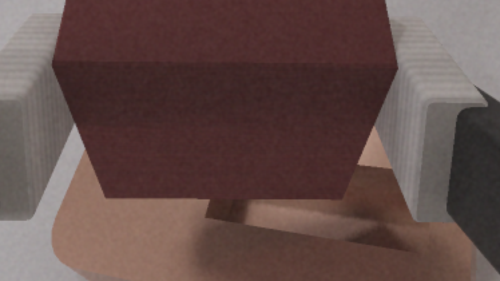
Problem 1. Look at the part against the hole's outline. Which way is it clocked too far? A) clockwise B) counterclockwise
B
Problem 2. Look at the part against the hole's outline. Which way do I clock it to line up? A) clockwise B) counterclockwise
A
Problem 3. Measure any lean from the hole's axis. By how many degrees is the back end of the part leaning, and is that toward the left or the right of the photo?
20°, toward the right.
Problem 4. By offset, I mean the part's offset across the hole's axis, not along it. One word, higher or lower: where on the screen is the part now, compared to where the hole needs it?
higher
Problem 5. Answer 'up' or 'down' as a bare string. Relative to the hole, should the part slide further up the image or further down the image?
down
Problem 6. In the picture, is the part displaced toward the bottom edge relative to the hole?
No
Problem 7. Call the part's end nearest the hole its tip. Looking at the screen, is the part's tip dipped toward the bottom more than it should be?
No
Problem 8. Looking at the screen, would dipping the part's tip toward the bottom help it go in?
Yes
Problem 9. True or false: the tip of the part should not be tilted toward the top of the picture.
True
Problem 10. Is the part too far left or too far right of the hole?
left
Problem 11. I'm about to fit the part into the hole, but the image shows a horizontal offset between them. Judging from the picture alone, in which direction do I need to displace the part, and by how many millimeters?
Right, 19 mm.
